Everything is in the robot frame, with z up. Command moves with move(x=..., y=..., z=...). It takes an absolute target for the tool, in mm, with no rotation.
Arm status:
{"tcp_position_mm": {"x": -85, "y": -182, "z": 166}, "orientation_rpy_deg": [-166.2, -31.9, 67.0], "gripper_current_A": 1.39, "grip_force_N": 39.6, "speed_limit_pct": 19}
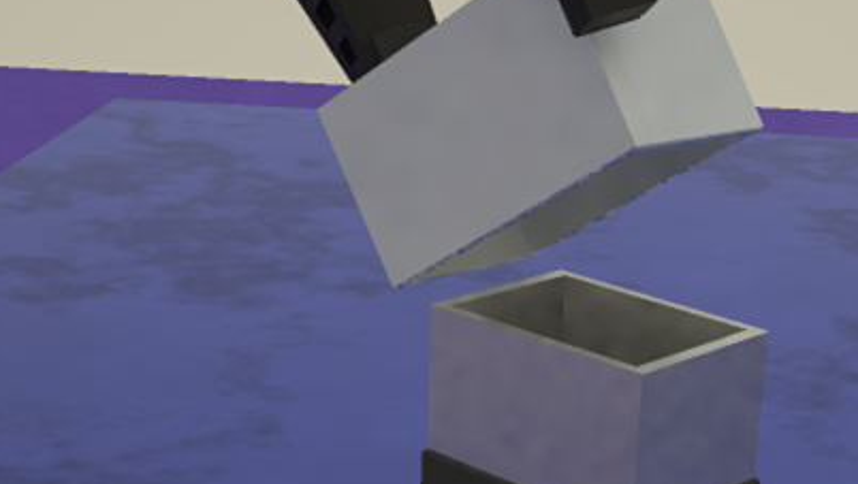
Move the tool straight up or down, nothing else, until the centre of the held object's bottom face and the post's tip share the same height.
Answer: move(x=-85, y=-182, z=150)
